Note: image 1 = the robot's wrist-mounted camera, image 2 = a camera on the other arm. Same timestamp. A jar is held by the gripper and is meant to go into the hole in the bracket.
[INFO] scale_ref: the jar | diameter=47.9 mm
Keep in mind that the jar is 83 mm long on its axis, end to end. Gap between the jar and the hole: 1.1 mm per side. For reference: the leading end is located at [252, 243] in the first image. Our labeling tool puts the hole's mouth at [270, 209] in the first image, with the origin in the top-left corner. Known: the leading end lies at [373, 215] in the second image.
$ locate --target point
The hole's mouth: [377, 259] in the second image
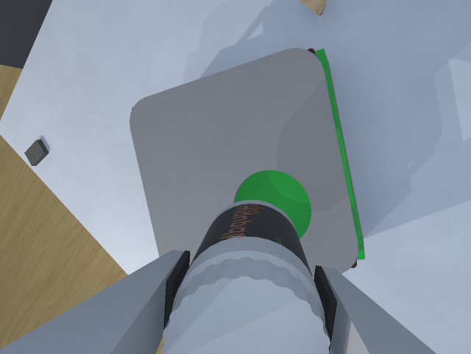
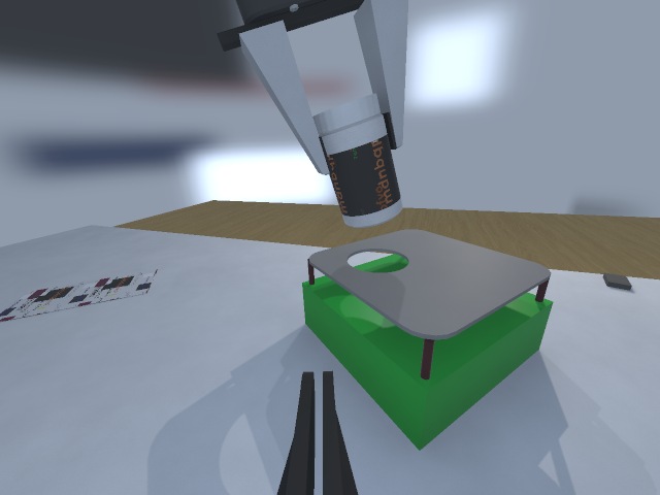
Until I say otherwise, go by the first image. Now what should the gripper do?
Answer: Swing the jar's back end 16° to the left, pivoting on its leading end. Move the jar 1.1 mm to the right and 10.4 mm toward the top of the picture. Then guide it straight in.
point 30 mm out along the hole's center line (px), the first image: [256, 222]
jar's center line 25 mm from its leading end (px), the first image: [250, 263]
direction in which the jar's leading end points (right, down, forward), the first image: [0.08, -0.15, 0.99]
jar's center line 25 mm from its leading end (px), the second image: [365, 186]
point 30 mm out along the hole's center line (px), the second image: [378, 224]
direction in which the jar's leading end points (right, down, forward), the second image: [0.31, 0.86, 0.40]
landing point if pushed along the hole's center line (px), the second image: [372, 254]
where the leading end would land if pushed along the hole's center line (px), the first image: [268, 225]
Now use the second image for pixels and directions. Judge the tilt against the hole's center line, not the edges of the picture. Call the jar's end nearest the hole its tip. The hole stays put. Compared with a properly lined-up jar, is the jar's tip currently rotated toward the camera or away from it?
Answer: The tip is rotated 7° away from the camera.
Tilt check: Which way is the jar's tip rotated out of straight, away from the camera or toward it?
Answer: The tip is rotated 7° away from the camera.
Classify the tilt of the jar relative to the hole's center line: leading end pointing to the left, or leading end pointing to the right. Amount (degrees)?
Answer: 15° right
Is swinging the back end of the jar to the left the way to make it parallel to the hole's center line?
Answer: no
